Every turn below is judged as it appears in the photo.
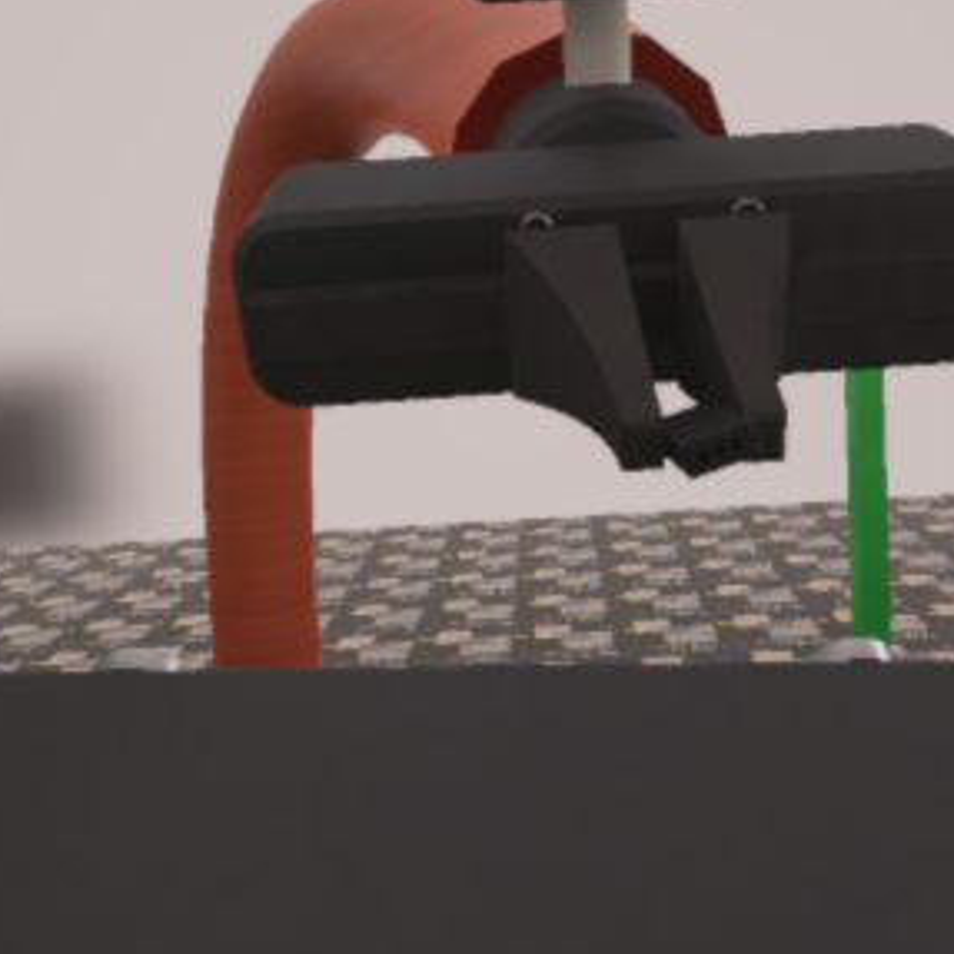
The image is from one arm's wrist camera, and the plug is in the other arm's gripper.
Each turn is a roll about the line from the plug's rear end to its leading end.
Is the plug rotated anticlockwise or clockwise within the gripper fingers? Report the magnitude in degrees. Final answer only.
16° anticlockwise
